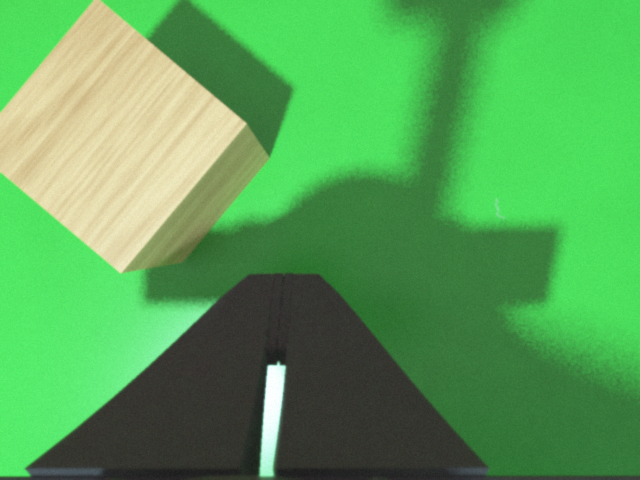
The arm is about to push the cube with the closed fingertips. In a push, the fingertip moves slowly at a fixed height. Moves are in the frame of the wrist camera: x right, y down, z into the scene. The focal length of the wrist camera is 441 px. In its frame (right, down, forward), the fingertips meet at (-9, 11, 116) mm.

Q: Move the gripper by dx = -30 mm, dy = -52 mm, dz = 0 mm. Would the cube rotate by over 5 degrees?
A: Yes

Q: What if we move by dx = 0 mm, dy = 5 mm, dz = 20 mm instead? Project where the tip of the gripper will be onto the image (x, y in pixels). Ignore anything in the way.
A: (289, 289)

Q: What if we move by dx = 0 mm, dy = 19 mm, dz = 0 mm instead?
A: (284, 352)
